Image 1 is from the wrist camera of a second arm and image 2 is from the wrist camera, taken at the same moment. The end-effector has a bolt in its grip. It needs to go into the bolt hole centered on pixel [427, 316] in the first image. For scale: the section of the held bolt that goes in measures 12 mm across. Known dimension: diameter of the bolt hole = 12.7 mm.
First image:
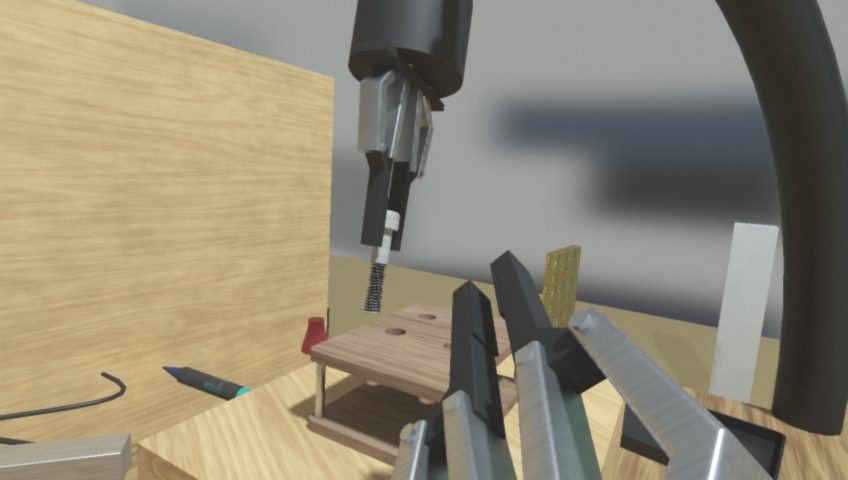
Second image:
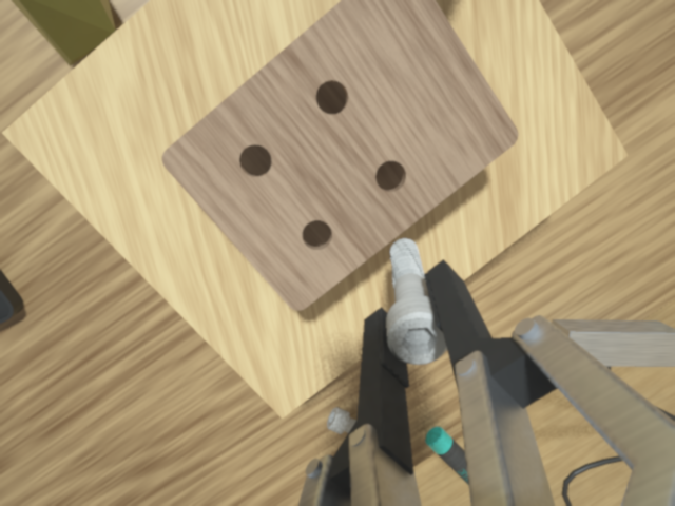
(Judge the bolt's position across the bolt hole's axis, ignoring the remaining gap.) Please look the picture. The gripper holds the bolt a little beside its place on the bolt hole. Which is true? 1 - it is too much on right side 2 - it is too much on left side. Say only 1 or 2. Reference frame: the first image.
2

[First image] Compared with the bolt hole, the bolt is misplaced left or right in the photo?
Left

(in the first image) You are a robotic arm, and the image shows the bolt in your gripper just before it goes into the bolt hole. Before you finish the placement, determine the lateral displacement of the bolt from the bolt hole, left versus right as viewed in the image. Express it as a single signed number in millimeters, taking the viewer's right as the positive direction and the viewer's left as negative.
-36.7 mm

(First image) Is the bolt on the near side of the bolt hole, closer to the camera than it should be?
Yes

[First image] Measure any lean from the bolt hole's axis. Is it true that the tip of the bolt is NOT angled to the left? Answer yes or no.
no

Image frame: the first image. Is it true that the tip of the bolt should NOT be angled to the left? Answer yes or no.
yes

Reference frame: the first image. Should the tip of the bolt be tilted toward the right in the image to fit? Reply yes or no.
yes

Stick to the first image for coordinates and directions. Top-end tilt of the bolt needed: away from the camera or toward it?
The top end needs tilting 12° toward the camera.

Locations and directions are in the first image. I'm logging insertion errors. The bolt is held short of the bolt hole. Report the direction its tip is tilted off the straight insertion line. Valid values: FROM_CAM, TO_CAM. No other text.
TO_CAM

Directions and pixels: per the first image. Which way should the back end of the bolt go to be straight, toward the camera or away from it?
Toward the camera, by 12°.
